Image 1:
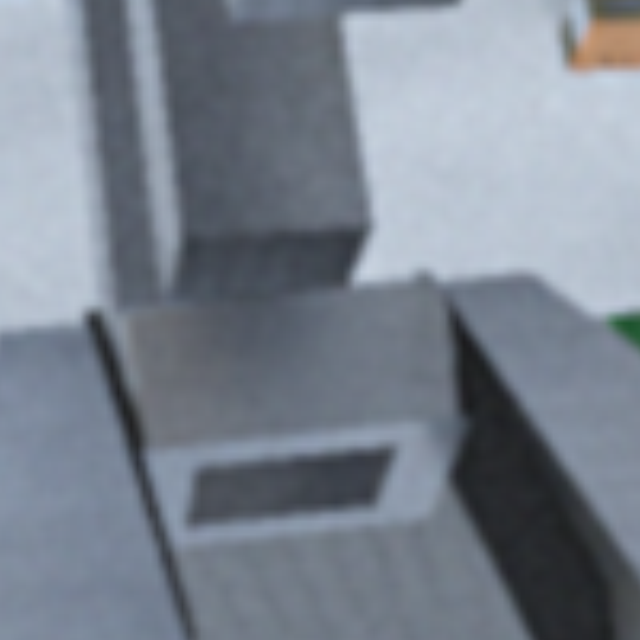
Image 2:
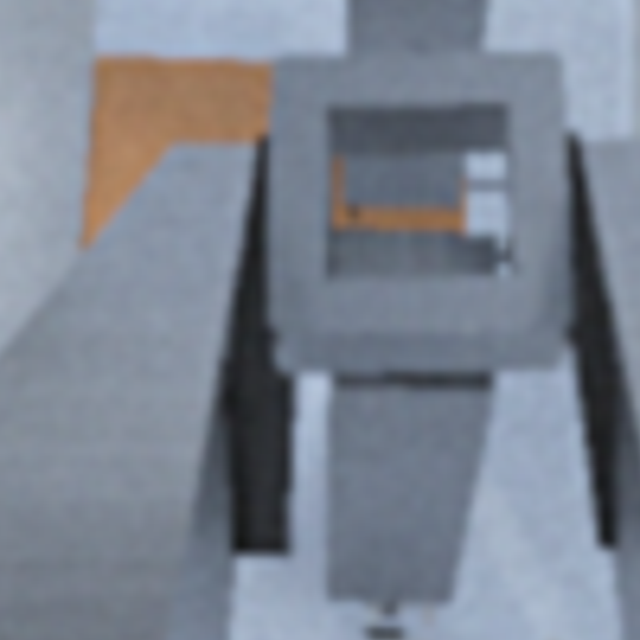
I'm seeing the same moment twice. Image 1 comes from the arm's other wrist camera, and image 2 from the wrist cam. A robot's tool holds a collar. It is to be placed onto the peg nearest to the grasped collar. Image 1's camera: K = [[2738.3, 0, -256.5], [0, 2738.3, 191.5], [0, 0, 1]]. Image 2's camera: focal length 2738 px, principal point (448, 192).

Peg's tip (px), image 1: (265, 269)
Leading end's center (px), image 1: (263, 349)
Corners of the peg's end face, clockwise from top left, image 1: (180, 237), (374, 225), (345, 299), (163, 310)
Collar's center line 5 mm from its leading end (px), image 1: (280, 441)
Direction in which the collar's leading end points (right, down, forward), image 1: [-0.08, -0.90, 0.42]
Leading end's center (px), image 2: (419, 237)
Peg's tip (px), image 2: (414, 308)
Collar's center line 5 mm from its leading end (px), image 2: (419, 206)
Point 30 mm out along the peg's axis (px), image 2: (435, 105)
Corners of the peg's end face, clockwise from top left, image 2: (334, 227), (499, 233), (496, 391), (328, 385)
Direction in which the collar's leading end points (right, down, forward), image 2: [0.00, 0.36, 0.93]
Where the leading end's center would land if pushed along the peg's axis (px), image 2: (417, 255)
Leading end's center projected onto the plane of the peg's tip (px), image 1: (256, 293)

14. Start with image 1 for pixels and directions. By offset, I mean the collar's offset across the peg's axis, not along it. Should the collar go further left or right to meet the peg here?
right

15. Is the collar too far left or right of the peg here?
left

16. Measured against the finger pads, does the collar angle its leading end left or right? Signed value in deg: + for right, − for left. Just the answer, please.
0

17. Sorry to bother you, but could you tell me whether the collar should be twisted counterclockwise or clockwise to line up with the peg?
Clockwise

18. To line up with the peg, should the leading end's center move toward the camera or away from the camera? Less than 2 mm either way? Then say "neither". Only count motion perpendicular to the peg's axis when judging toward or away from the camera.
Toward

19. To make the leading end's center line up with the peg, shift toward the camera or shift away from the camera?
Toward

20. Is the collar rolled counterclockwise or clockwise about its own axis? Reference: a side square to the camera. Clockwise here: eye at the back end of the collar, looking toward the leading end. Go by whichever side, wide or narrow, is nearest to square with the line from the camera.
Clockwise

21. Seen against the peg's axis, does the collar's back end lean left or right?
Right

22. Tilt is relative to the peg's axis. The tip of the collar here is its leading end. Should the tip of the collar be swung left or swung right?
It should be swung right.
